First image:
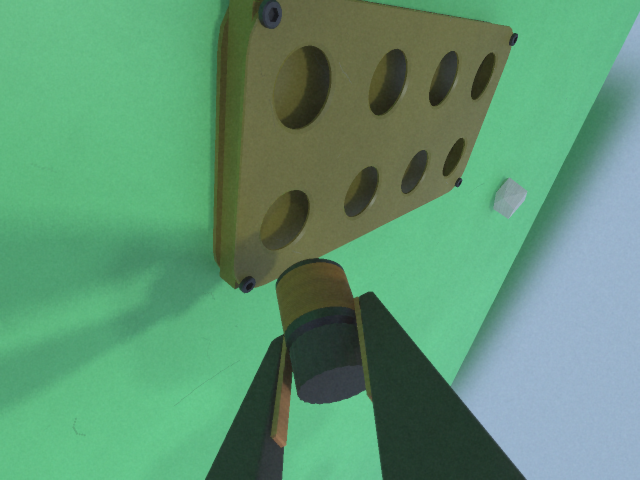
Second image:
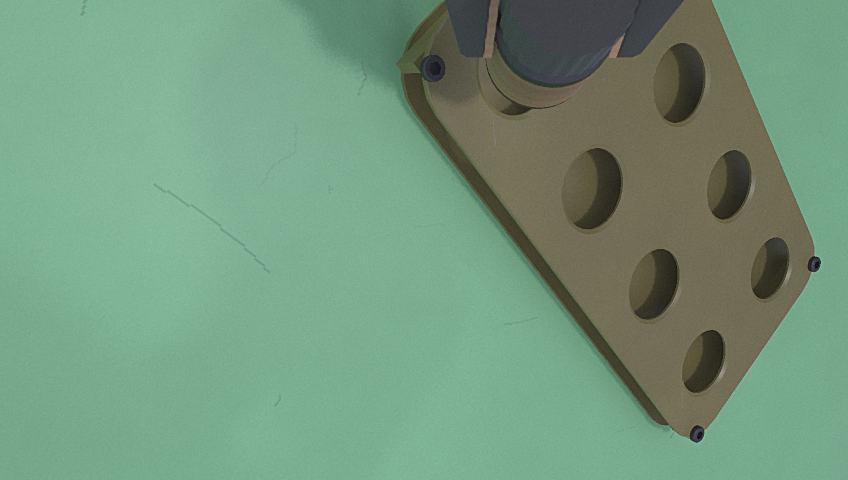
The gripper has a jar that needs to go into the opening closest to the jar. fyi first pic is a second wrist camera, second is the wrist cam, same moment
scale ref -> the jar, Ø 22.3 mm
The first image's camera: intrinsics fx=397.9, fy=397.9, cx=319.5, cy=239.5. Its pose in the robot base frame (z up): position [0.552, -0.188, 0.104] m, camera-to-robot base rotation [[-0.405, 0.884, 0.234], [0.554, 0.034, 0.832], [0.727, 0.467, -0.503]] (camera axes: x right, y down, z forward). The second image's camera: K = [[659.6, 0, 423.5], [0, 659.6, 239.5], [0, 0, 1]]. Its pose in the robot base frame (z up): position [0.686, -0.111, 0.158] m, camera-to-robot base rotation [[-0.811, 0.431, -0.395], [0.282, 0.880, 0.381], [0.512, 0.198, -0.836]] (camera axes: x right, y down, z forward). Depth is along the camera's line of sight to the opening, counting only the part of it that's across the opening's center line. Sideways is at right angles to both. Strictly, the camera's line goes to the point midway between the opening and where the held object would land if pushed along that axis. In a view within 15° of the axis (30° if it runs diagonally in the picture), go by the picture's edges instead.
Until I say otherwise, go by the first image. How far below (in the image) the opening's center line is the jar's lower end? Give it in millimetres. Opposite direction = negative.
11.2
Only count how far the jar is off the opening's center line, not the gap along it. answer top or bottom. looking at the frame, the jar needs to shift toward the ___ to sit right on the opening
top
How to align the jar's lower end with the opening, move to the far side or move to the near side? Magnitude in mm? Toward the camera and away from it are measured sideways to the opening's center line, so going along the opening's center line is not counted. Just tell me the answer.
1.3 mm to the far side
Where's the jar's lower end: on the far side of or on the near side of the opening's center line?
near side
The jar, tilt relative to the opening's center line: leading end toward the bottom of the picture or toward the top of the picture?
up
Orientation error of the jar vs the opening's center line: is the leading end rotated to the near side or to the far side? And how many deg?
18 degrees to the far side
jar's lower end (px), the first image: (309,277)
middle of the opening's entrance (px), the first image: (288,222)
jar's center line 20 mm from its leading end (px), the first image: (323,332)
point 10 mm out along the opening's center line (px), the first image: (308,235)
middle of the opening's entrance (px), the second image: (518,68)
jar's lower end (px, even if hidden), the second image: (536,60)
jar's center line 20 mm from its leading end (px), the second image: (554,27)
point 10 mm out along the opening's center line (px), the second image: (544,67)
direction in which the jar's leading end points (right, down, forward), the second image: [0.00, 0.03, 1.00]
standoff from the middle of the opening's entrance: 20.0 mm
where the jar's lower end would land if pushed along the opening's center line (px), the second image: (481,62)
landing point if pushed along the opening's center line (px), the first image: (267,247)
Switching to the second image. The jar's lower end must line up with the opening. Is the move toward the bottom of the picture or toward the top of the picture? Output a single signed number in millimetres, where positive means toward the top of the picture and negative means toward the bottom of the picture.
-1.7
